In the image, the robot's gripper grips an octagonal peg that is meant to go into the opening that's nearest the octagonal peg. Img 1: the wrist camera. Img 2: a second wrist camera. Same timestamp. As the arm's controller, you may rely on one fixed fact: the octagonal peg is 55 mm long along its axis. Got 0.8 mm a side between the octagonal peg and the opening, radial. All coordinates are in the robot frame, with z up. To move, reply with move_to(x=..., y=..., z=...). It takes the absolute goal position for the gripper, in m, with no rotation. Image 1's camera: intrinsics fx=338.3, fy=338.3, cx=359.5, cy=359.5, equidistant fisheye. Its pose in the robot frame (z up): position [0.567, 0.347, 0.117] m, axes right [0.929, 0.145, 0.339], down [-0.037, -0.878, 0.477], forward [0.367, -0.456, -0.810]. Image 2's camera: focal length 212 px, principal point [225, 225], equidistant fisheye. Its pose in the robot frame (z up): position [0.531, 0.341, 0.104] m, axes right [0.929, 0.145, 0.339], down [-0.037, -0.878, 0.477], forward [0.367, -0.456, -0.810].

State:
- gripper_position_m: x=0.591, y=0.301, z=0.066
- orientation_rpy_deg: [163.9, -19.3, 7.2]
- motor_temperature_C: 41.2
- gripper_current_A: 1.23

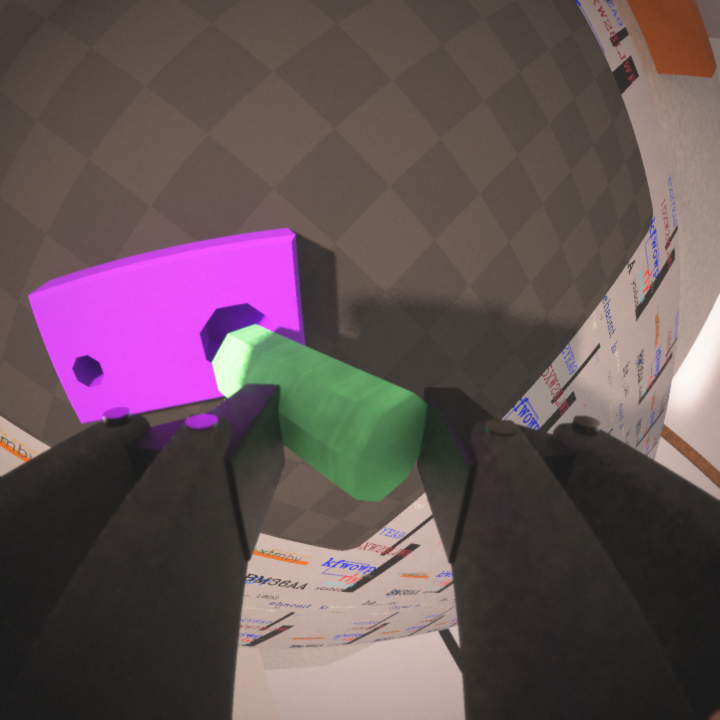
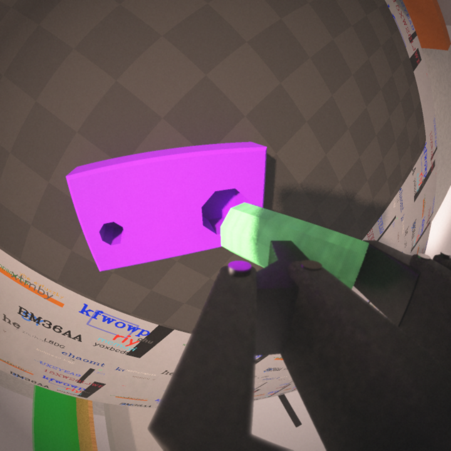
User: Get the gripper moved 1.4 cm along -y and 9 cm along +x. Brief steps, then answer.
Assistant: Now at x=0.591, y=0.301, z=0.066
Move by x=0.090, y=-0.014, z=0.000
x: 0.591 + 0.090 = 0.681
y: 0.301 - 0.014 = 0.287
z: 0.066 + 0.000 = 0.066
So: move_to(x=0.681, y=0.287, z=0.066)
